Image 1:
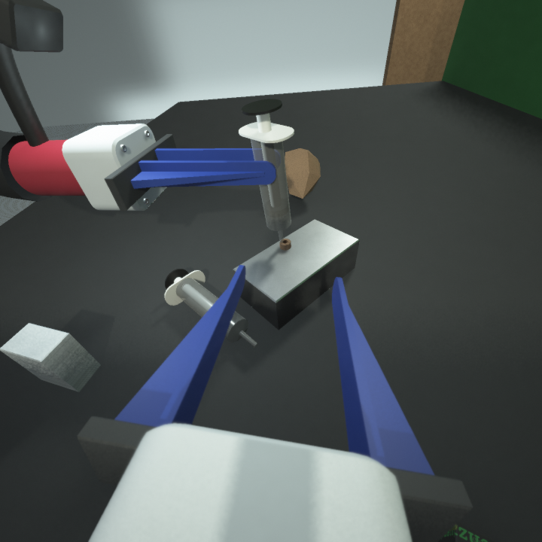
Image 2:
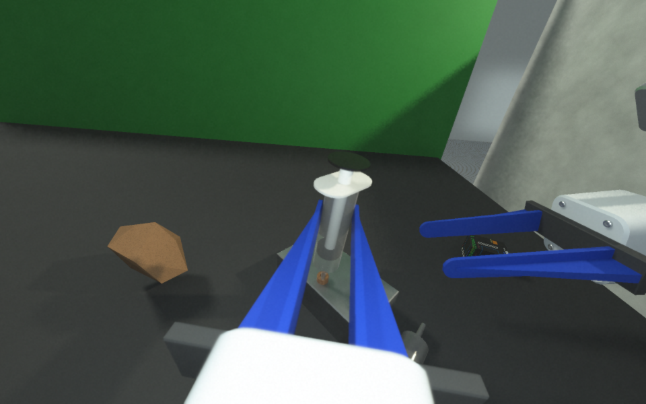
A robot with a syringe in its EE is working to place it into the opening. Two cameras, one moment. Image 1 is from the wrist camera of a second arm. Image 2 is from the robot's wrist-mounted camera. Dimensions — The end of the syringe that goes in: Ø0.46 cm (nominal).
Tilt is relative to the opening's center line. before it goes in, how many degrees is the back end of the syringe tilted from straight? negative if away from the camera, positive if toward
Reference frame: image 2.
+3°
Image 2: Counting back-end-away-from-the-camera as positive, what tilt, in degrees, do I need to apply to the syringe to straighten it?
3 degrees
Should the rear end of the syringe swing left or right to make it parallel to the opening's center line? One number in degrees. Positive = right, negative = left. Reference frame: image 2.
-4
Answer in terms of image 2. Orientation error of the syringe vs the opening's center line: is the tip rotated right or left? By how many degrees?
left, 4 degrees
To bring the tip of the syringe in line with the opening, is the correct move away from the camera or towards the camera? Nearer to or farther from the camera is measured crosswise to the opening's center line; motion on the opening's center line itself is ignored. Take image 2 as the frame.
away
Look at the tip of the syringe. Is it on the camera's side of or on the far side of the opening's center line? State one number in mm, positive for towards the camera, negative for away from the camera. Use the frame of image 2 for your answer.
3.4
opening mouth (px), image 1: [285, 241]
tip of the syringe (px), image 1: [281, 241]
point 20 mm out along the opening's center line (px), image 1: [284, 223]
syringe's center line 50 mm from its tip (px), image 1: [274, 194]
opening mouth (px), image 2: [323, 275]
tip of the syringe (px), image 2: [322, 278]
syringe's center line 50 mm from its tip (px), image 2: [331, 236]
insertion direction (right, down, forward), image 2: [-0.07, 0.86, 0.50]
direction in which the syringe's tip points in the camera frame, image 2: [-0.14, 0.82, 0.55]
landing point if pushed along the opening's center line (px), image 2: [322, 278]
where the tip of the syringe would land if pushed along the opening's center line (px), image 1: [281, 241]
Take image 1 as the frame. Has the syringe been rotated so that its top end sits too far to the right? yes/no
no
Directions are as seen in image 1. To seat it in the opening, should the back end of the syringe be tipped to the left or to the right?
right
